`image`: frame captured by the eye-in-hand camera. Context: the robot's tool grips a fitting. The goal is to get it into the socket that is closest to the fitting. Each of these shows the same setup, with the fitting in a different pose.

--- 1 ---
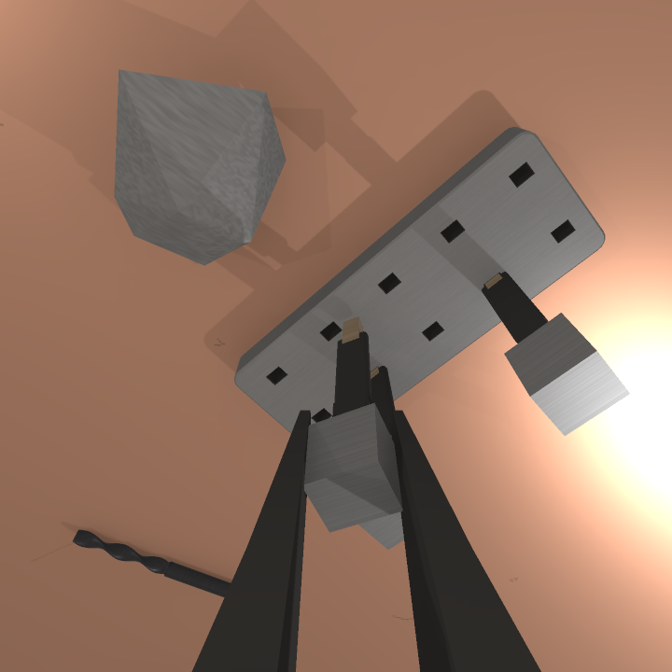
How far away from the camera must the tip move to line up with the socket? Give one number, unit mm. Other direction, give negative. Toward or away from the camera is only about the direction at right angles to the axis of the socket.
3.6
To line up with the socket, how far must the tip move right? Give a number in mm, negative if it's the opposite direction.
-7.0
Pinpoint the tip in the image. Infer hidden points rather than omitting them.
(352, 323)
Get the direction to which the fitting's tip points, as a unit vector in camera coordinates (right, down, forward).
[0.02, -0.47, 0.88]

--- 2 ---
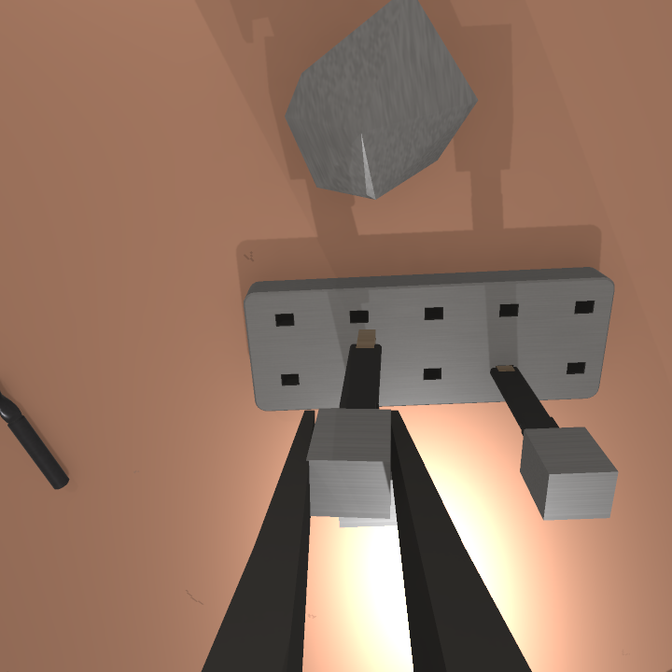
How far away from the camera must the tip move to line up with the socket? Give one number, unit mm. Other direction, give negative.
-3.2
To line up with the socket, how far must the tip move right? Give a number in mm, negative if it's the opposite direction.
-2.0
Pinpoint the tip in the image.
(367, 334)
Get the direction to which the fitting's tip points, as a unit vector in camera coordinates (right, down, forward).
[0.09, -0.40, 0.91]

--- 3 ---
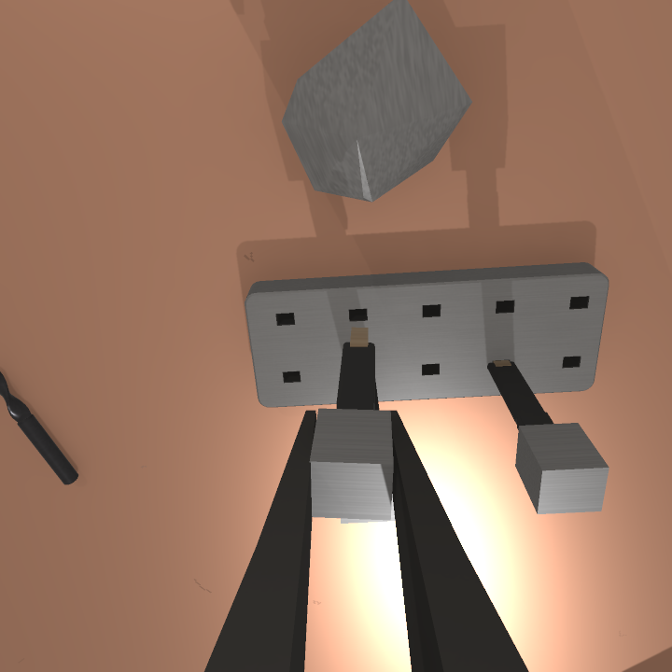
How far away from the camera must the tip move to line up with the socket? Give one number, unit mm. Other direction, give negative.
-1.1
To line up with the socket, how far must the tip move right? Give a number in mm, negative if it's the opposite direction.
0.0
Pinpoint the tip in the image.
(359, 332)
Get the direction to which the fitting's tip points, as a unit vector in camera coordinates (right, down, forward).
[0.06, -0.41, 0.91]

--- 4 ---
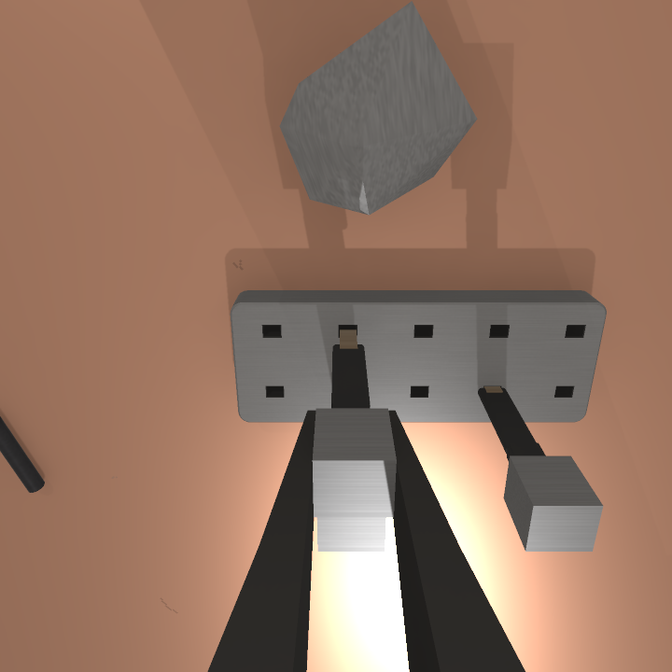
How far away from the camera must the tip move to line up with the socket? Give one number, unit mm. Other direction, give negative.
0.0
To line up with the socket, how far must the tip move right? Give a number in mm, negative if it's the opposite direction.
0.0
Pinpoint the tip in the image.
(347, 334)
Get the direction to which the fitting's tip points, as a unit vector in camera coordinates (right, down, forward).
[0.00, -0.40, 0.92]
